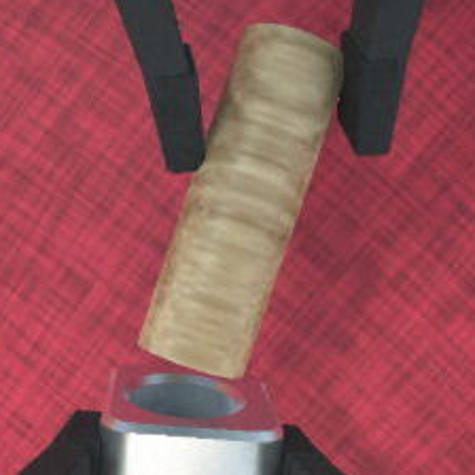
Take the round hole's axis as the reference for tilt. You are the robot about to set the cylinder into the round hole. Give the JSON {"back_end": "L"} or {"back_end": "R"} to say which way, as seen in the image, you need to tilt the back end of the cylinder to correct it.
{"back_end": "L"}

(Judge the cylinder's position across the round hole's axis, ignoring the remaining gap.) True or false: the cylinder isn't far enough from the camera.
True

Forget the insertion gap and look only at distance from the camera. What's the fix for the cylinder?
Move it away from the camera.

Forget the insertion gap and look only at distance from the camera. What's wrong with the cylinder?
Too close to the camera.

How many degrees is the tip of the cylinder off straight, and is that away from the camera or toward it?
9°, toward the camera
